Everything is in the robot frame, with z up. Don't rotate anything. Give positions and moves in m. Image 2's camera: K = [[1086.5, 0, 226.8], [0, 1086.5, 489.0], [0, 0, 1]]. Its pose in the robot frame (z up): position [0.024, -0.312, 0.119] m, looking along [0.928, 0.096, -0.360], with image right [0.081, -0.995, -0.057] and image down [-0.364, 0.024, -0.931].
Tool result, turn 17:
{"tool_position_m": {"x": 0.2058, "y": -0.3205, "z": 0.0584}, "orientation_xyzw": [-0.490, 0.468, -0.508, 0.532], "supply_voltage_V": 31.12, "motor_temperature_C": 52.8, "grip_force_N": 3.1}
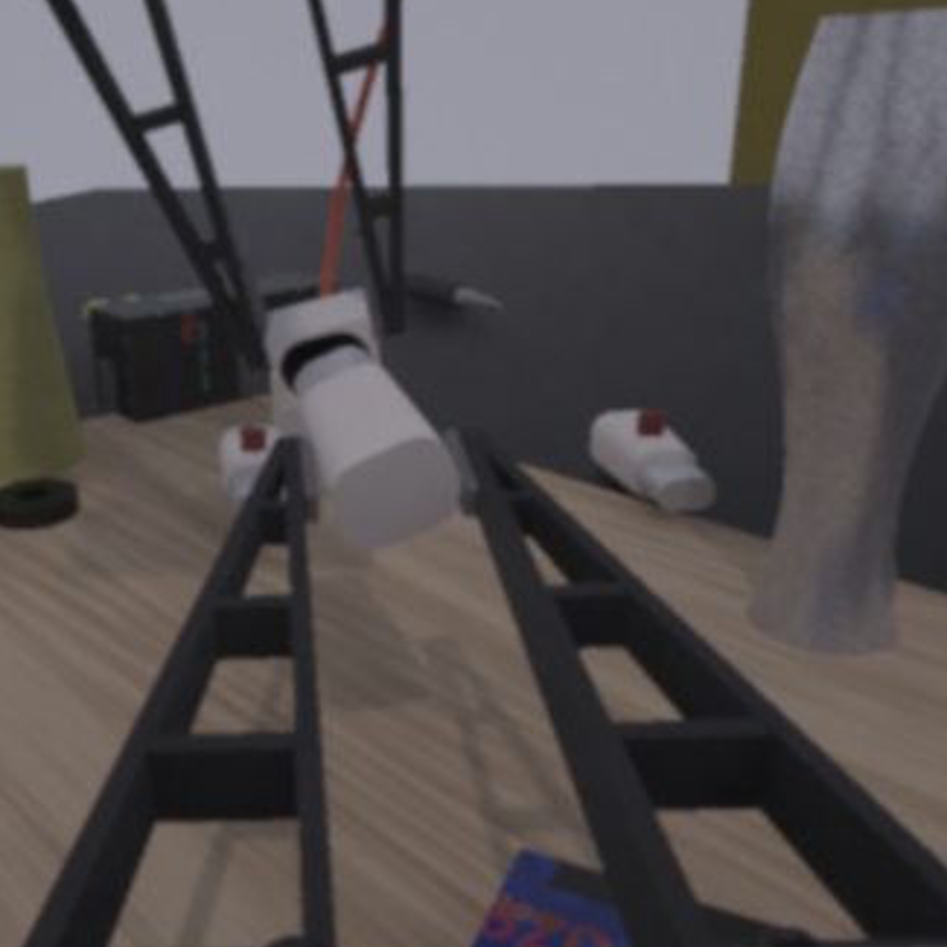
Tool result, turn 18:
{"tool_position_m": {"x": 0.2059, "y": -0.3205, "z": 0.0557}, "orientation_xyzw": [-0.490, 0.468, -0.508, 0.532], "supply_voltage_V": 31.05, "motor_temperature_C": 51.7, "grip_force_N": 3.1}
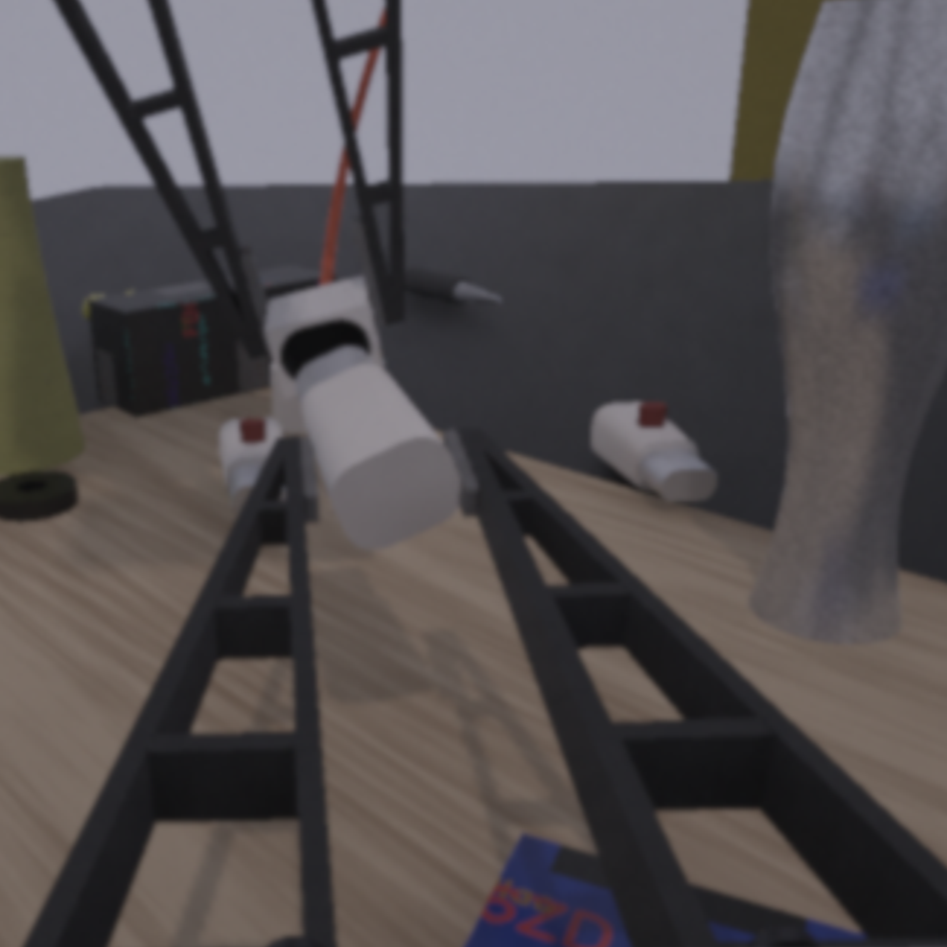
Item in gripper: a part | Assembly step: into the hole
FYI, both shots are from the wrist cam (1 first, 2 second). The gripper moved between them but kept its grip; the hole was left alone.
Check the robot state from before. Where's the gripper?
{"x": 0.2059, "y": -0.3205, "z": 0.0557}

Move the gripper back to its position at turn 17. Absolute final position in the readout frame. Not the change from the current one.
{"x": 0.2058, "y": -0.3205, "z": 0.0584}
